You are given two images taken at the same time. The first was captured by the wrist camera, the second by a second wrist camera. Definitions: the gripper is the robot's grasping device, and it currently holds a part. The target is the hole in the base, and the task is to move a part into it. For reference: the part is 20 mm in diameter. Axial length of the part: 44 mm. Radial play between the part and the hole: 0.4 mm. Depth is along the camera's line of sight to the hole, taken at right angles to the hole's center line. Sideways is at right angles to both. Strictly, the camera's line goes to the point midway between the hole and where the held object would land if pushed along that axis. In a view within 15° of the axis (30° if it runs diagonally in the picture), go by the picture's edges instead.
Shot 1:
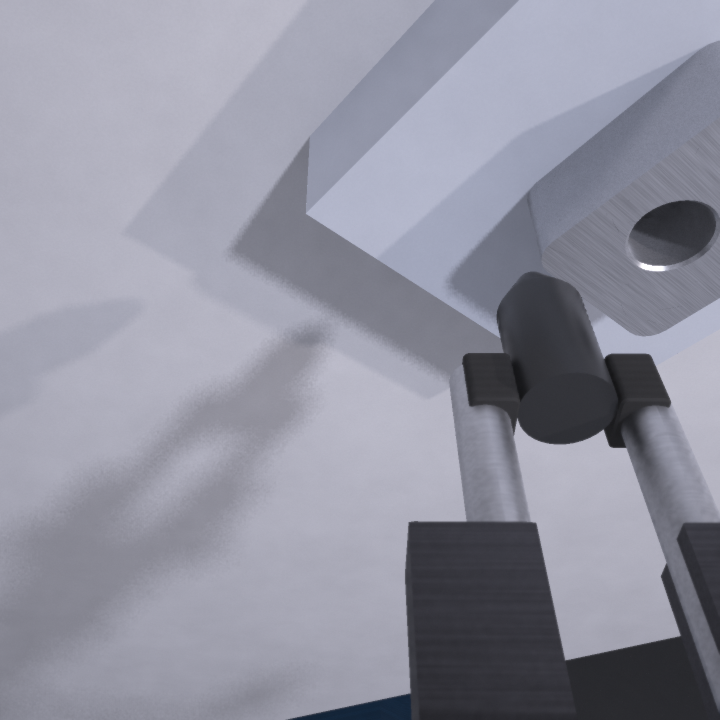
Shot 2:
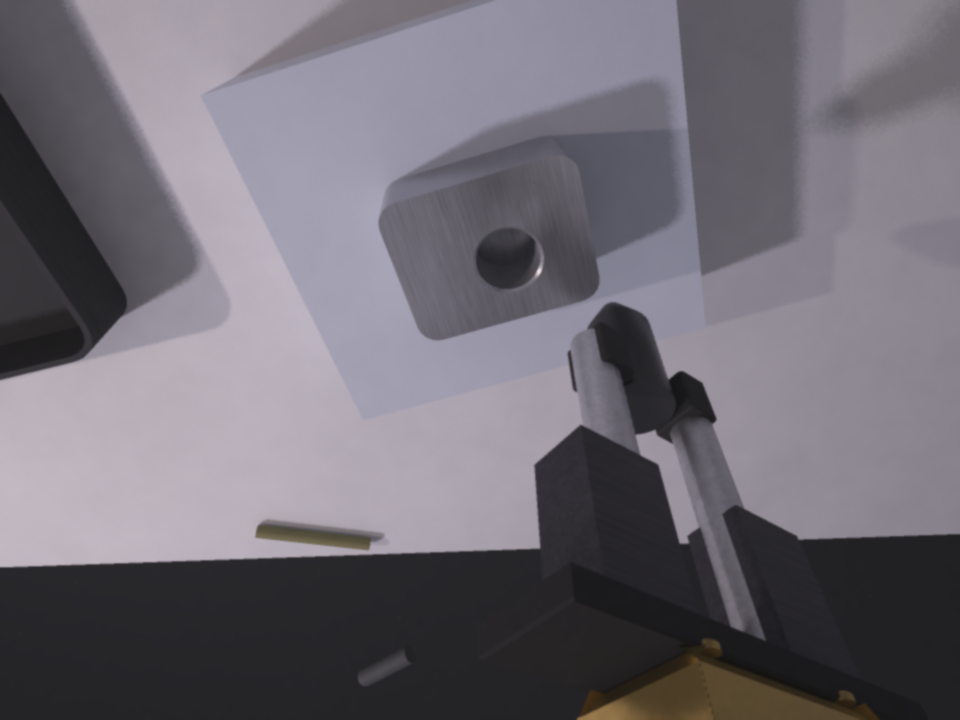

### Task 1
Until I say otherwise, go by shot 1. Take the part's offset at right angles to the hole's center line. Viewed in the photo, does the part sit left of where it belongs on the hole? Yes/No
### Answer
Yes
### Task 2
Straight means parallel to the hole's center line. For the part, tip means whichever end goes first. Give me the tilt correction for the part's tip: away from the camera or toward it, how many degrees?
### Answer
Toward the camera, 8°
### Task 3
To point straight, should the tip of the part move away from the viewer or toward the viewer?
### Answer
toward
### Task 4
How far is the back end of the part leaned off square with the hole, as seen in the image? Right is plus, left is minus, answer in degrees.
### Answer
3°
